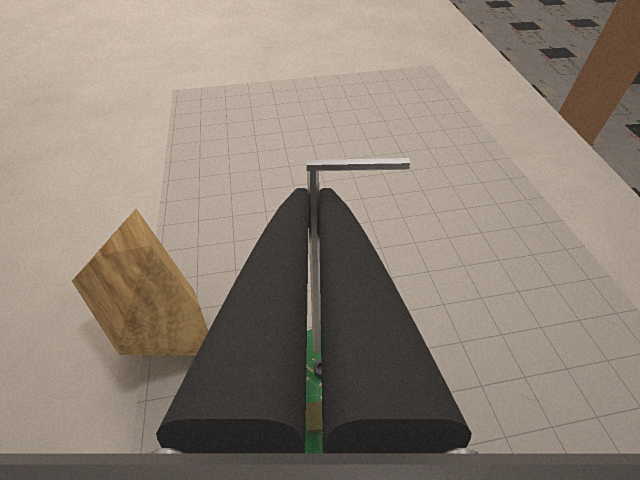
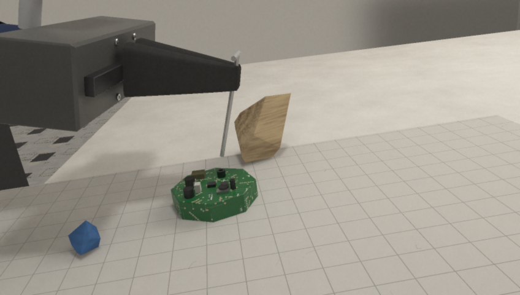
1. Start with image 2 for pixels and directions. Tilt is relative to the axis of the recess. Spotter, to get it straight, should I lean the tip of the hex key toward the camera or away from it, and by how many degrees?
Toward the camera, 2.5°

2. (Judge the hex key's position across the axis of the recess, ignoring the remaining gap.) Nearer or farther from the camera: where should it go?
nearer

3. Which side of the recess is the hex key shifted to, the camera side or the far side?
The far side, 1 mm.

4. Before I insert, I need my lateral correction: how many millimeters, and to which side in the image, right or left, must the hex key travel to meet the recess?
2 mm, left

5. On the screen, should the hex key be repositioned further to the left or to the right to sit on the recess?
It should be repositioned further to the left.

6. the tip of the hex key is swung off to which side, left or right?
left

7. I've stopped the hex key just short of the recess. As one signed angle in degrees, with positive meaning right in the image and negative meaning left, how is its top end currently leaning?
16.4°
